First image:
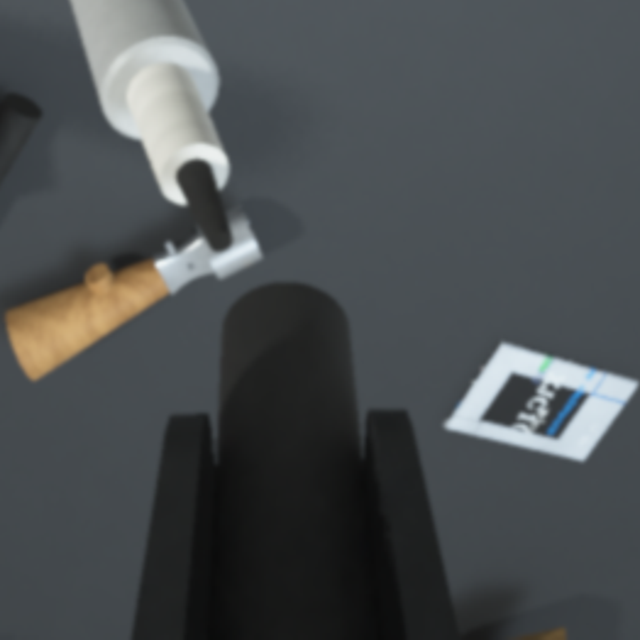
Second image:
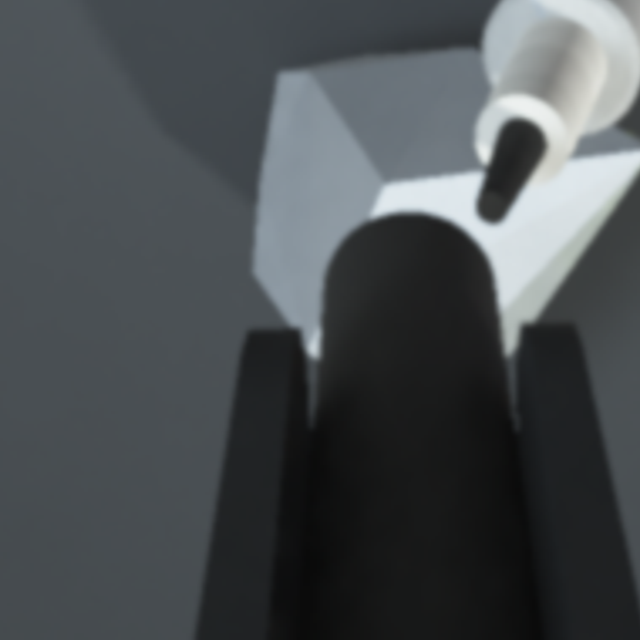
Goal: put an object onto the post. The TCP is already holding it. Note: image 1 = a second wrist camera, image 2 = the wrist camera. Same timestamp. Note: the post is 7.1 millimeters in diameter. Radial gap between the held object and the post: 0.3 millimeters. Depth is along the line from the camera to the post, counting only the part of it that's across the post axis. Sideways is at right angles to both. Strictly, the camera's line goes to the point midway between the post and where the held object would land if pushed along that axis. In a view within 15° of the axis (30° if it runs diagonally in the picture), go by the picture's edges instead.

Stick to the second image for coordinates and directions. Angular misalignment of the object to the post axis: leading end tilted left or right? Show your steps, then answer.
Leading end at [409, 289]
20 mm back along its center line: [417, 553]
If it were straight, that would be at [284, 531]
The difference has a component of 130.3 px right
At about 24.51 px/mm, that's 130.3 / 24.51 = 5.3 mm
Its rear end leans asin(5.3 / 20) = 15° that way, so its leading end points left
=> Left
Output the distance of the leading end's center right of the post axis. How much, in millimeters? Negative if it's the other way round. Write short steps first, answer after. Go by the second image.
Leading end at [409, 289], post at [491, 208]
Gap along the axis ≈ 10.8 mm
Pushed straight on, it lands at [456, 199]
Its miss has a component of 34.9 px left
Scale that way ≈ 16.68 px/mm
Offset = 34.9 / 16.68 = 2.1 mm
=> -2.1
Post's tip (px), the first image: [221, 242]
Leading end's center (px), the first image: [285, 330]
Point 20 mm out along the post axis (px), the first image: [296, 431]
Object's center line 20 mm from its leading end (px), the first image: [293, 579]
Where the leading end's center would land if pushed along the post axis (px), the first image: [246, 239]
